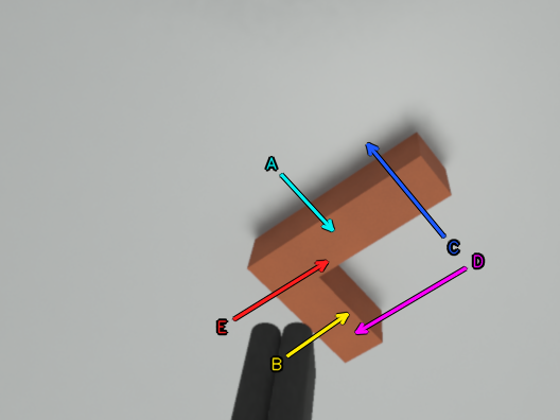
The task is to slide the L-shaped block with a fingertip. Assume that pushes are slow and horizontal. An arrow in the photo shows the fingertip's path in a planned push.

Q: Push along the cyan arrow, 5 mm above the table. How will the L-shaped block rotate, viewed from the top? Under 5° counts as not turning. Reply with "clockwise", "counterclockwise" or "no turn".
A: no turn
